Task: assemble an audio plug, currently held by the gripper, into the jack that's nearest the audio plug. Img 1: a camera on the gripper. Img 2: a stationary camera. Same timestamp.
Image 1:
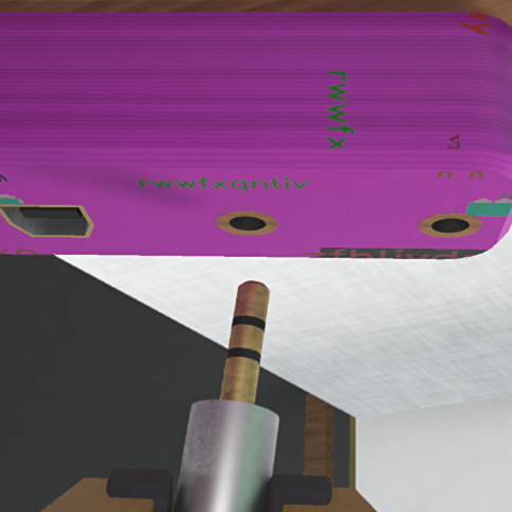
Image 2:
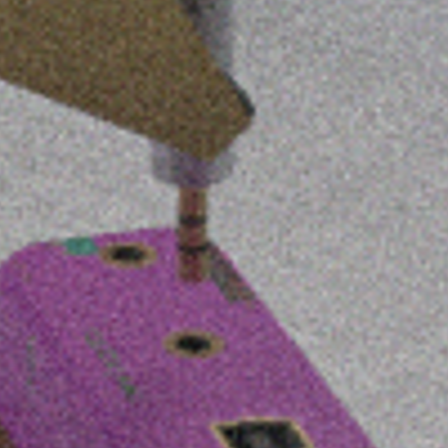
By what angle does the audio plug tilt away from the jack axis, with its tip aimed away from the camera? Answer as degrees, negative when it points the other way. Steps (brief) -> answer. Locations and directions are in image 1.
If it were straight, the audio plug would be seen about 71° from end-on
It's seen about 67° from end-on
Its tail end leans 71 - 67 = 4° nearer to the camera, so its tip points further from the camera
Answer: 4
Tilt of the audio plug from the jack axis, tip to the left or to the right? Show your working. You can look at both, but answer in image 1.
Tip at (254, 285)
20 mm back along its center line: (226, 474)
If it were straight, that would be at (245, 478)
The difference has a component of 19.2 px to the left
At about 10.27 px/mm, that's 19.2 / 10.27 = 1.9 mm
Its tail end leans asin(1.9 / 20) = 5° that way, so its tip points to the right
Answer: Right
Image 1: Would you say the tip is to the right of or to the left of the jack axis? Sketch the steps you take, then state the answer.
Tip at (254, 285), jack at (247, 223)
Gap along the axis ≈ 7.2 mm
Pushed straight in, it lands at (257, 223)
Its miss has a component of 10.3 px to the right
Scale that way ≈ 9.07 px/mm
Offset = 10.3 / 9.07 = 1.1 mm
Answer: Right
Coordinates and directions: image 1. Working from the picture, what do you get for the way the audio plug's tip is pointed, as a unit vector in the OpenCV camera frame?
[0.12, -0.87, 0.47]
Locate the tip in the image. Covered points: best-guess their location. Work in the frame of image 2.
(192, 279)
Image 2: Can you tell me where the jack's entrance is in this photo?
(193, 344)
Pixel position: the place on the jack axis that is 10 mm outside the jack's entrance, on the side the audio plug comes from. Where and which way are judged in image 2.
(197, 260)
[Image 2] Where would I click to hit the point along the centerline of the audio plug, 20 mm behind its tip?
(192, 117)
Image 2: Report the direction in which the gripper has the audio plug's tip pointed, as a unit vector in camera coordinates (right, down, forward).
[-0.01, 0.92, 0.39]
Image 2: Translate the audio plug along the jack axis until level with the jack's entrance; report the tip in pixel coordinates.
(190, 339)
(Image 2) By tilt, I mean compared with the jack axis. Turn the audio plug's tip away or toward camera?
toward
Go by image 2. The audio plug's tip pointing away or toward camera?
away
